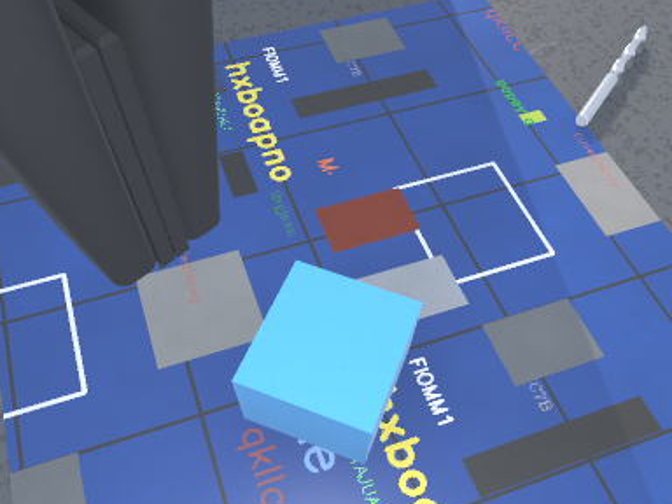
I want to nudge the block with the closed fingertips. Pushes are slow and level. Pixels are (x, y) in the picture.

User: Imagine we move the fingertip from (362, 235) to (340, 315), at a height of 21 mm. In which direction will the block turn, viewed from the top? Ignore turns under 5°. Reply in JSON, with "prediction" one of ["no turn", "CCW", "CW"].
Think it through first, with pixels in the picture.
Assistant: In the picture, it goes mostly down.
The center of mass is at (330, 362). Projected to the push's height, it's at (330, 351).
The push's line passes through the center of mass.
Pushing down, through the center of mass, slides it with almost no turn.
Answer: {"prediction": "no turn"}
